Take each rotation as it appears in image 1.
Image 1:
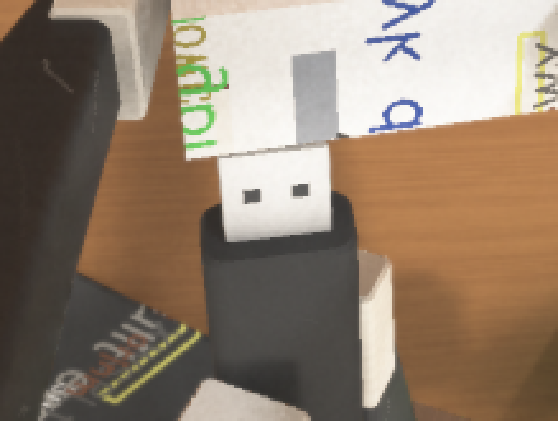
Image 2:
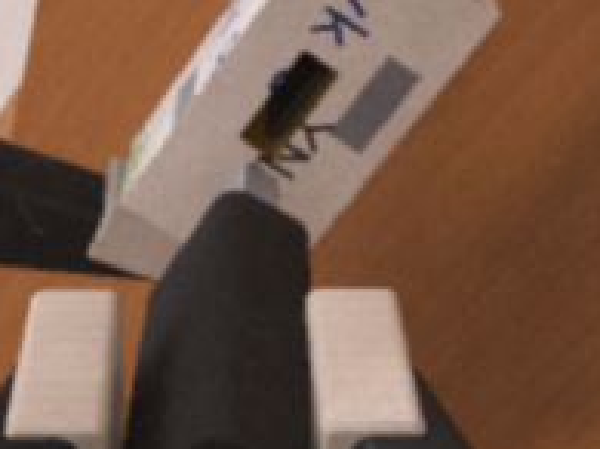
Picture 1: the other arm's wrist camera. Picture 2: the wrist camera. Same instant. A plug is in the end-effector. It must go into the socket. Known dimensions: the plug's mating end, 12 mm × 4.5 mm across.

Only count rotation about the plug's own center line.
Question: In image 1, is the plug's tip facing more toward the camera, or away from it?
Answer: Toward
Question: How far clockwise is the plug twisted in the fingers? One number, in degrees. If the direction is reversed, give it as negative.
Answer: -32
